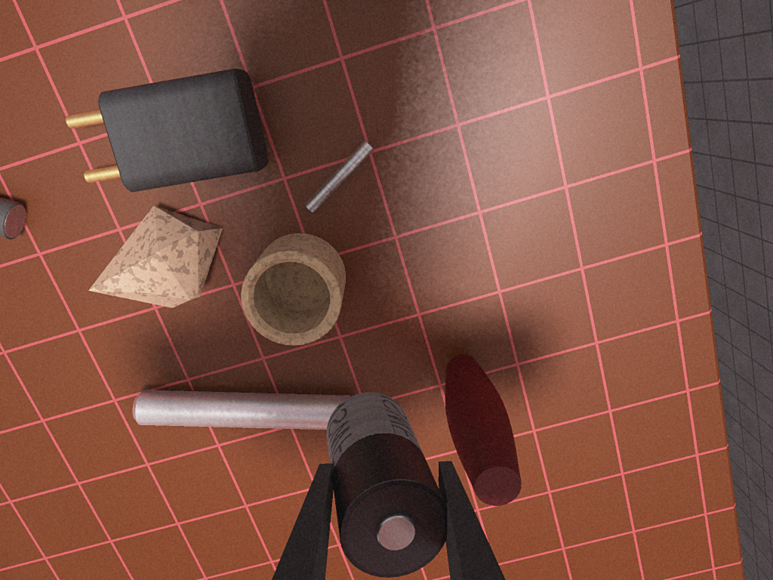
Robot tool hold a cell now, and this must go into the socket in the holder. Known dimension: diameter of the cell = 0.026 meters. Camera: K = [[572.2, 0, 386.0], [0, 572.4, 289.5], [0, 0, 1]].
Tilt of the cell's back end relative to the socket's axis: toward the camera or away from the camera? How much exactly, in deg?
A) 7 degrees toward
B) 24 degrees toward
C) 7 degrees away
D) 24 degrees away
A

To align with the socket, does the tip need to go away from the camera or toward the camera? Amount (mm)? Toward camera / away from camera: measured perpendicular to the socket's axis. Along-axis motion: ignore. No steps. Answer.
Toward, 24.8 mm

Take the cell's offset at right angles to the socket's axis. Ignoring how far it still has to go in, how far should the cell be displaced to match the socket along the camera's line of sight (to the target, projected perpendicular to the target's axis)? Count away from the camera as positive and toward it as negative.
-24.8 mm

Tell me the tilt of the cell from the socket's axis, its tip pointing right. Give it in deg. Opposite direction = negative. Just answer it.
-7

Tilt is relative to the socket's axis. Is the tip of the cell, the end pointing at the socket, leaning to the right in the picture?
No
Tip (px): (367, 430)
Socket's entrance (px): (291, 299)
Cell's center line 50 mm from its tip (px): (395, 530)
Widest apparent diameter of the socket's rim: 78 px
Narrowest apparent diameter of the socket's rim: 71 px
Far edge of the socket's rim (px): (285, 334)
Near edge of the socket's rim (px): (297, 263)
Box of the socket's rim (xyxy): [252, 263, 329, 335]
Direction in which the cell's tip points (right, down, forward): [-0.16, -0.23, 0.96]
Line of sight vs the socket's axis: 21 degrees
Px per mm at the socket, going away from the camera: 2.6
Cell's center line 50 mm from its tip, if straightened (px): (363, 548)
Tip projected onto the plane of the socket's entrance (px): (369, 378)
